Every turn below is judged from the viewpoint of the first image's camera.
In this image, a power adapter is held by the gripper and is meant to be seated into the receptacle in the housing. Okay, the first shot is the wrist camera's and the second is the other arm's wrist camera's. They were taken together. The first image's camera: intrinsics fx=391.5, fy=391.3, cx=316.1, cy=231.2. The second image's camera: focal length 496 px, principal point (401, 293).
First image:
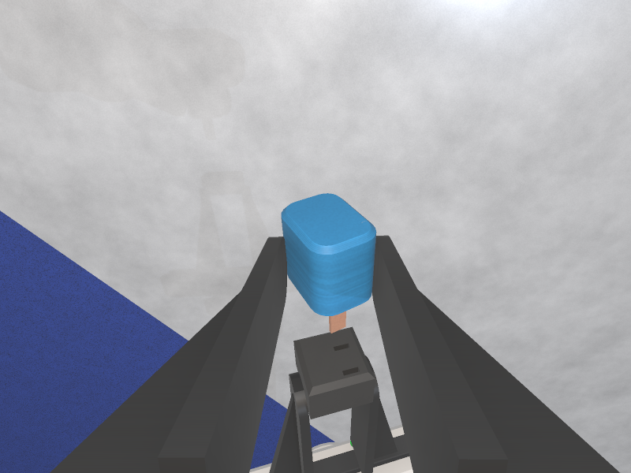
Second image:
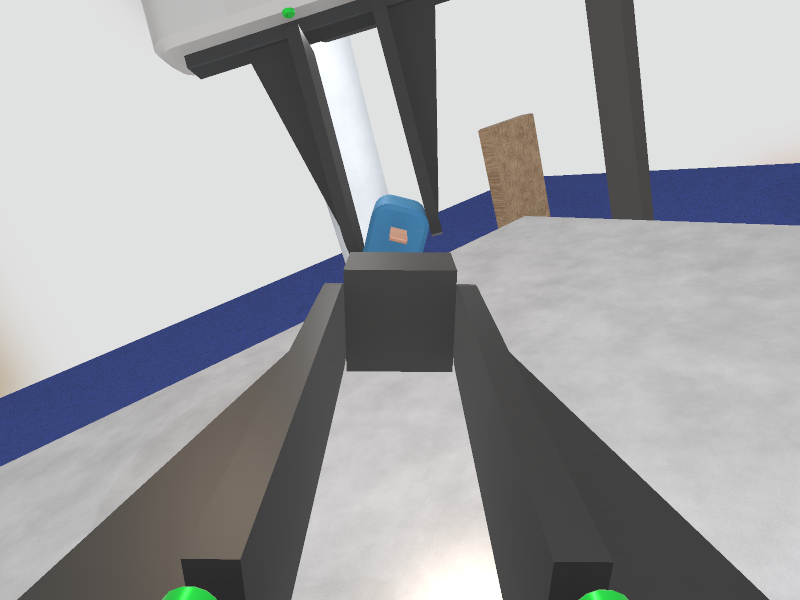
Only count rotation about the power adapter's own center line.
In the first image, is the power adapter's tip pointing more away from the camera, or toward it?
away
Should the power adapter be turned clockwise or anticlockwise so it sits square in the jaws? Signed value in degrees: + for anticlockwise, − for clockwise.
-29.5
